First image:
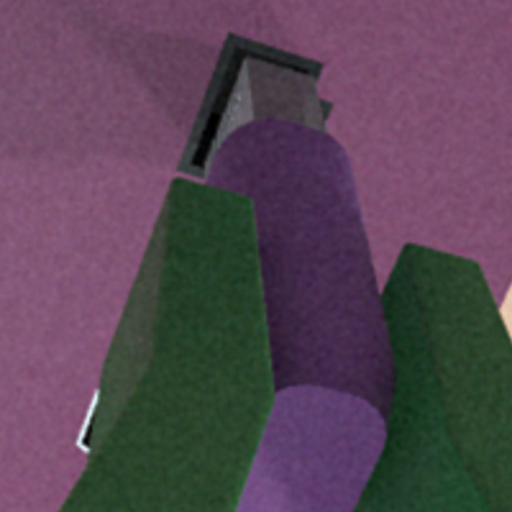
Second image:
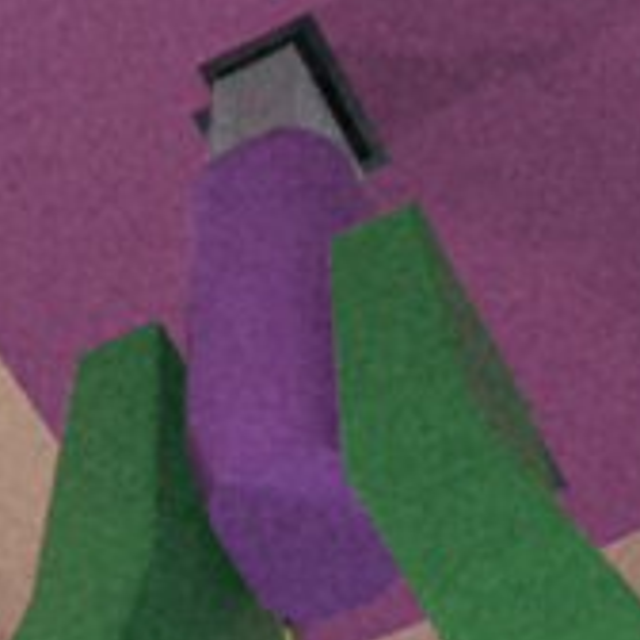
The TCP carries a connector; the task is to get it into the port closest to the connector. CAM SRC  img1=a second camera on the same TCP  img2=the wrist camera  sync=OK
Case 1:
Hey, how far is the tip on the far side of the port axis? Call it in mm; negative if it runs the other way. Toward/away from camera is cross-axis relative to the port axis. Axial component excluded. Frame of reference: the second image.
0.5
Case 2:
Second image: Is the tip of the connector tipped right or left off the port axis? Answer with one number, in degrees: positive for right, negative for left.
2.9
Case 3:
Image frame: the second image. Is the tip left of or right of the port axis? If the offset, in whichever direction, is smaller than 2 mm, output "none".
none
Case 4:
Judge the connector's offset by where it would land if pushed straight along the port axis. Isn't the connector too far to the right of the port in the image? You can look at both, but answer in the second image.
No
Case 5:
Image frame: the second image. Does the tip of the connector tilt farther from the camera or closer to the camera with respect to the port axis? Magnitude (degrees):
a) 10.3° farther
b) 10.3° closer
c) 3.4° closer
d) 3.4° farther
d
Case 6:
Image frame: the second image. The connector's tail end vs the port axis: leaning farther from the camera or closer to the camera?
Closer
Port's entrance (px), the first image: [249, 117]
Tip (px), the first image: [258, 120]
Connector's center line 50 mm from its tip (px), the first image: [302, 449]
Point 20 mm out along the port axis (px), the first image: [262, 209]
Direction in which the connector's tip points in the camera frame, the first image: [-0.05, -0.53, 0.84]
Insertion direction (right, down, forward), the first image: [-0.05, -0.47, 0.88]
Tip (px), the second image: [288, 126]
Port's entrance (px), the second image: [295, 114]
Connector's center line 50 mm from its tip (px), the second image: [304, 519]
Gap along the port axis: 0.6 mm
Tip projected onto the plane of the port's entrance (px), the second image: [287, 121]
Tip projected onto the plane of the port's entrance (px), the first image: [258, 118]
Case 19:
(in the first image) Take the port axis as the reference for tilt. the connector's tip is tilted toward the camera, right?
yes
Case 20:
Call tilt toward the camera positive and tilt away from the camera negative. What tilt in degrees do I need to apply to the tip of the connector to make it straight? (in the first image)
-4.5°
